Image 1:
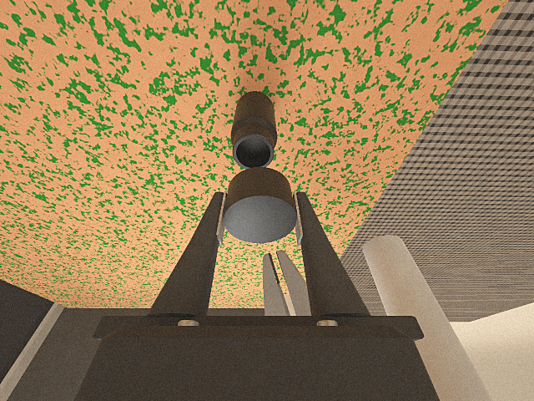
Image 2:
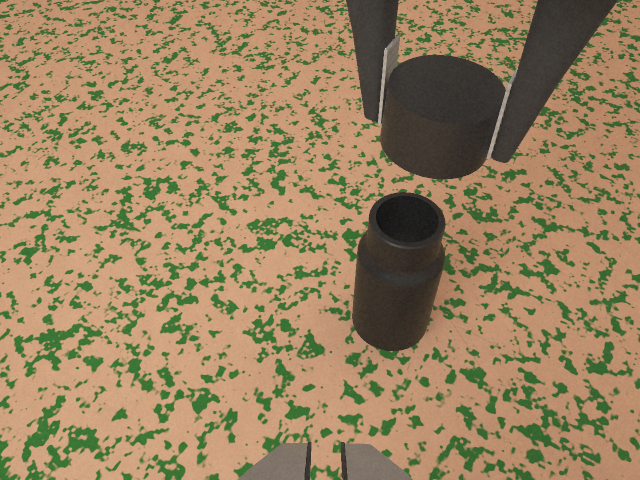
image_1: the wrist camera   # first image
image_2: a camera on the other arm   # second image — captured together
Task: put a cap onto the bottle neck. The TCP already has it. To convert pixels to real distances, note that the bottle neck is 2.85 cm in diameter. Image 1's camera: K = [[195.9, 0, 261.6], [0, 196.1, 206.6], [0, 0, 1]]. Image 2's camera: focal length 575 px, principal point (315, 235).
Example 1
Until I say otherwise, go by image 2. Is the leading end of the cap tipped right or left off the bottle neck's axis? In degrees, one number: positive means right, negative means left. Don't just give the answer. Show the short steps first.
Leading end at (433, 142)
20 mm back along its center line: (446, 89)
If it were straight, that would be at (444, 90)
The difference has a component of 2.4 px right
At about 3.47 px/mm, that's 2.4 / 3.47 = 0.7 mm
Its tail end leans asin(0.7 / 20) = 2° that way, so its leading end points left
Answer: -2
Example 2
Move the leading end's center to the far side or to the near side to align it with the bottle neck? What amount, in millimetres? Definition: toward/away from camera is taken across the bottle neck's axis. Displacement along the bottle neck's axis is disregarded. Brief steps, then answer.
Image 2: leading end at (433, 142), bottle neck at (407, 218)
Image 1: leading end at (259, 193), bottle neck at (253, 154)
Let g be the gap along the axis, d the offset away from image 2's camera, and s the offset to the right in image 2
s ≈ 4.1 mm
In image 2 it looks 25.1 mm out along the axis: 0.68 g + 0.74 d - 0.01 s = 25.1
In image 1 it looks 20.4 mm out along the axis: 0.54 g - 0.8 d - 0.27 s = 20.4
Solving: g = 38.2 mm, d = -1.1 mm
Answer: far side, 1.1 mm
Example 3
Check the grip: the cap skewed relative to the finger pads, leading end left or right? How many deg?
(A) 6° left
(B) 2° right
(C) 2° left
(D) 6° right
C
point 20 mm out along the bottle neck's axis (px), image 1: (252, 172)
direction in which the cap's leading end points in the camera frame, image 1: [-0.03, -0.71, 0.70]
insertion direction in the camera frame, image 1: [-0.01, -0.74, 0.68]
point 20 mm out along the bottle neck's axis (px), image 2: (413, 179)
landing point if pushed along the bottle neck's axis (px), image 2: (417, 222)
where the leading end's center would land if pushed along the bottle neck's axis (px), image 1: (259, 154)
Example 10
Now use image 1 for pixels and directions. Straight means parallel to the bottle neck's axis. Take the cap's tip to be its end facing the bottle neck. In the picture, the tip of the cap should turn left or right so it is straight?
right
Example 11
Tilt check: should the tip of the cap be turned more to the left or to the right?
right
